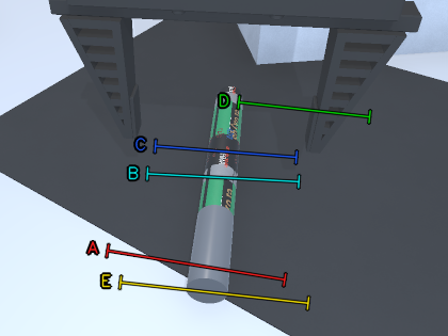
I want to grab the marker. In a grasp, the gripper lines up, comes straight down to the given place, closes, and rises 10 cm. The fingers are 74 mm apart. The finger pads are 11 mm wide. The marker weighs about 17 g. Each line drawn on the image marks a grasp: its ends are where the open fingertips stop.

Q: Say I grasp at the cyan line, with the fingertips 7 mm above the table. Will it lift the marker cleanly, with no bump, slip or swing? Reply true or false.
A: true
